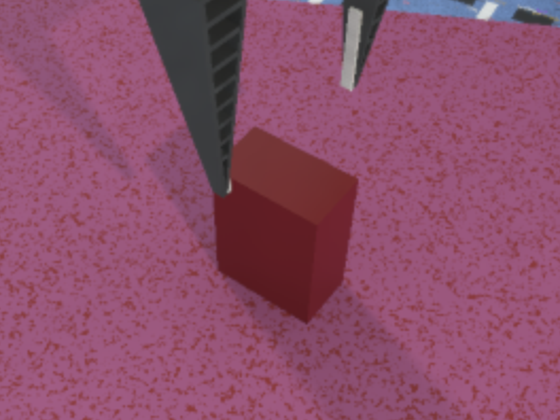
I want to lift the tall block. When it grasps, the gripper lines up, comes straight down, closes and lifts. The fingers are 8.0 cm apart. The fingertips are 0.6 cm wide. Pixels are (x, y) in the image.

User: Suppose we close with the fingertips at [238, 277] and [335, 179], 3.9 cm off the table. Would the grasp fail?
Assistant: No.
